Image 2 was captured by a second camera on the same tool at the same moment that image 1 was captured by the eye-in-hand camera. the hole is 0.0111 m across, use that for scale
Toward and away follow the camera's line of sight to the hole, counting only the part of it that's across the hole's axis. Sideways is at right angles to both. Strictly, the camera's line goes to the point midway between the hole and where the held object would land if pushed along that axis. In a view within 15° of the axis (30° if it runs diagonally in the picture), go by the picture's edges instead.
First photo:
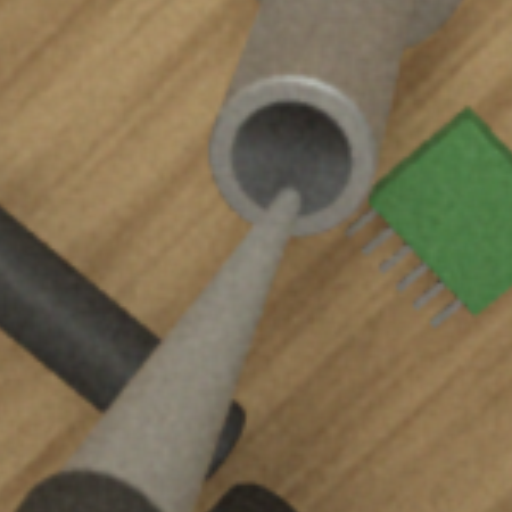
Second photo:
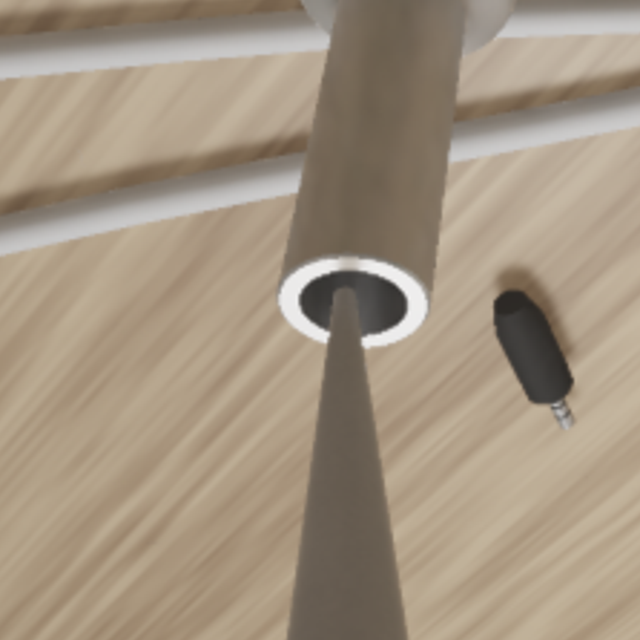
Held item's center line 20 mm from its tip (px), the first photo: (219, 326)
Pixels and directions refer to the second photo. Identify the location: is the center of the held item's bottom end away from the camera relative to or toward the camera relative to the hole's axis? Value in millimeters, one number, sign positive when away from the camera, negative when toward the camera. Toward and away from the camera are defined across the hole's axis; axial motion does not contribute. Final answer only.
-3.0
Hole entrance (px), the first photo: (291, 158)
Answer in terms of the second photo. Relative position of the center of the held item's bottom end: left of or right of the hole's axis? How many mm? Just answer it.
1.1 mm left
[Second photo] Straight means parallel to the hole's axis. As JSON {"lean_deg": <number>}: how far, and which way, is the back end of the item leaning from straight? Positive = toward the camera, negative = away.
{"lean_deg": 6}
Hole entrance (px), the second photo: (354, 304)
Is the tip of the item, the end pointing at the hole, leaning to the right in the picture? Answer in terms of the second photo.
No
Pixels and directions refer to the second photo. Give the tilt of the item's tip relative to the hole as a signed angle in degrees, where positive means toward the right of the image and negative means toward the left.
-7°
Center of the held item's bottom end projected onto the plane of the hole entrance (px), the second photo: (346, 284)
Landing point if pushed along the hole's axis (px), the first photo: (291, 192)
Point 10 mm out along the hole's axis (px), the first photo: (275, 212)
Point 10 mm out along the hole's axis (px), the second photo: (341, 379)
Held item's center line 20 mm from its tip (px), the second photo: (345, 443)
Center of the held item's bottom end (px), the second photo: (344, 294)
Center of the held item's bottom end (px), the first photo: (289, 199)
